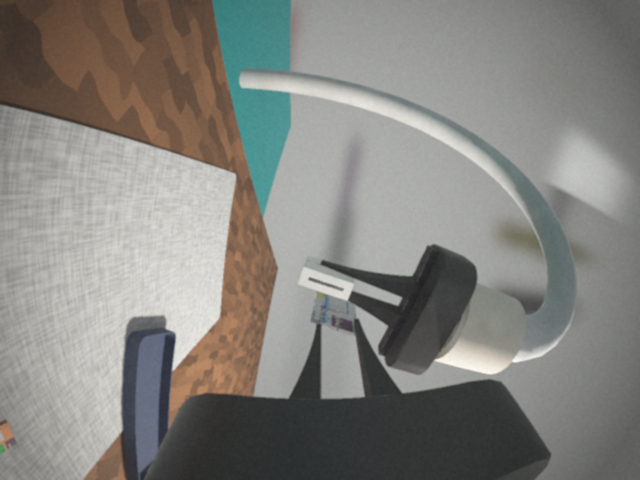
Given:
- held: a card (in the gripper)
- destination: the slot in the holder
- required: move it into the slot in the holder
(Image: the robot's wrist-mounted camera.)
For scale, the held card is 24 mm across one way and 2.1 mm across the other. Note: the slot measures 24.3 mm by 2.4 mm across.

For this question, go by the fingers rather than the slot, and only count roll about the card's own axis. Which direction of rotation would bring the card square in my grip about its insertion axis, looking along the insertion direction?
Counterclockwise

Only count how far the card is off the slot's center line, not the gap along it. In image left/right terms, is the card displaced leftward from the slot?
No

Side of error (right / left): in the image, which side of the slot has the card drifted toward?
Right

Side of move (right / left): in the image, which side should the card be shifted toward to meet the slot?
Left

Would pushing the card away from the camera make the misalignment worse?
Yes

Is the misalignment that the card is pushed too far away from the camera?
Yes
